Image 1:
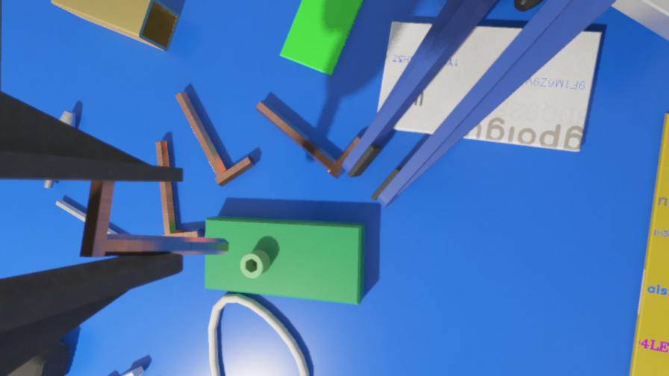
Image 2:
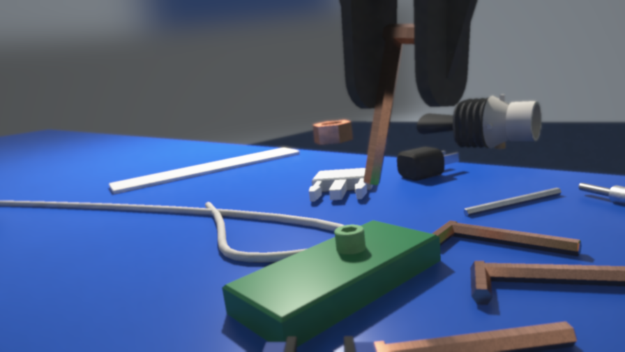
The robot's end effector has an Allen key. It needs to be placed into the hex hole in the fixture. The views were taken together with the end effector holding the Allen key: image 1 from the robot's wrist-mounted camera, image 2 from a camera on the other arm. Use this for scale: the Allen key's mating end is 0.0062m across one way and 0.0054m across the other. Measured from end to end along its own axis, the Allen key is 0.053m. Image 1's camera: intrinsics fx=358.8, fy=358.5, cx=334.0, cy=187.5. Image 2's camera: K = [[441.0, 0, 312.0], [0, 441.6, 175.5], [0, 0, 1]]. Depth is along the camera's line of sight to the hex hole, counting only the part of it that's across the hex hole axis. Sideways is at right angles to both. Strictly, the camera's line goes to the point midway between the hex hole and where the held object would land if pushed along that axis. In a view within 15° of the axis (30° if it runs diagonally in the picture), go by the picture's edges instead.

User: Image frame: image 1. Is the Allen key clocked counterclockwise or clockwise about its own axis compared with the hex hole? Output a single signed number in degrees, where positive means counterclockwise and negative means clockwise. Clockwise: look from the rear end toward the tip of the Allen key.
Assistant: 1
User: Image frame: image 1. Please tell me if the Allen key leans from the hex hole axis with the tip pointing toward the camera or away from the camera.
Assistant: Toward
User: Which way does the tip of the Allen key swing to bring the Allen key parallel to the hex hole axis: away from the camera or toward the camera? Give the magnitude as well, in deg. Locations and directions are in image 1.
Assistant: Away, 7 degrees
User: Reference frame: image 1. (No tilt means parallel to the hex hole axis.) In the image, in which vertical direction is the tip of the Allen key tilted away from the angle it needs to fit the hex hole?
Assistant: Down
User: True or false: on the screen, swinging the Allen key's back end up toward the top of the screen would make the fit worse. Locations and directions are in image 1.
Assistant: True
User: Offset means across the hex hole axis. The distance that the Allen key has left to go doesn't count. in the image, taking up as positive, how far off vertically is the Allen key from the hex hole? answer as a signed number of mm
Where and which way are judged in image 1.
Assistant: +11 mm
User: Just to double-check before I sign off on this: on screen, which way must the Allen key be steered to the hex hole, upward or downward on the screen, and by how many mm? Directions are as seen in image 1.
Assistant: Downward, 11 mm
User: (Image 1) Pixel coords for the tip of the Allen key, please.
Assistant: (224, 246)
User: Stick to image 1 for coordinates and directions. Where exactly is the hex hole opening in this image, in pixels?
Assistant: (251, 265)
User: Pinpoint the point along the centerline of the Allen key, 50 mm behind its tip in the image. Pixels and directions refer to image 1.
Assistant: (92, 244)
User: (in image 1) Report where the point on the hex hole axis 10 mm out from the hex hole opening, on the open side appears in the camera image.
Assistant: (239, 270)
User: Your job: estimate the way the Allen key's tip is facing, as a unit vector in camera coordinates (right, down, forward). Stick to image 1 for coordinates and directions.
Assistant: [0.42, 0.15, 0.89]
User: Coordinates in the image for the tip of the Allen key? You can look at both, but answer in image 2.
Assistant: (371, 183)
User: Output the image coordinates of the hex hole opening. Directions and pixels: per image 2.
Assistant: (349, 229)
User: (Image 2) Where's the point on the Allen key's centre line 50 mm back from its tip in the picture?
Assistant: (395, 32)
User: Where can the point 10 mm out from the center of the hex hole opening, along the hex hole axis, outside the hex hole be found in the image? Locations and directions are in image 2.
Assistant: (346, 203)
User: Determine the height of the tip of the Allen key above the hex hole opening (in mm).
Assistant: 19 mm
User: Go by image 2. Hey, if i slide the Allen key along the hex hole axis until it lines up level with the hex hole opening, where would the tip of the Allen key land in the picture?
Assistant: (376, 233)
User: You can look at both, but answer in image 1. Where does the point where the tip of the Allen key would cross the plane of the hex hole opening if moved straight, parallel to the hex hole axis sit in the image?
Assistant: (247, 239)
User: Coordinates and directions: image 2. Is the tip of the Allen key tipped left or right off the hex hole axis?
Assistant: Left
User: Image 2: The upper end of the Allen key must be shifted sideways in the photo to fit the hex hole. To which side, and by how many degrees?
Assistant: Left, 14°
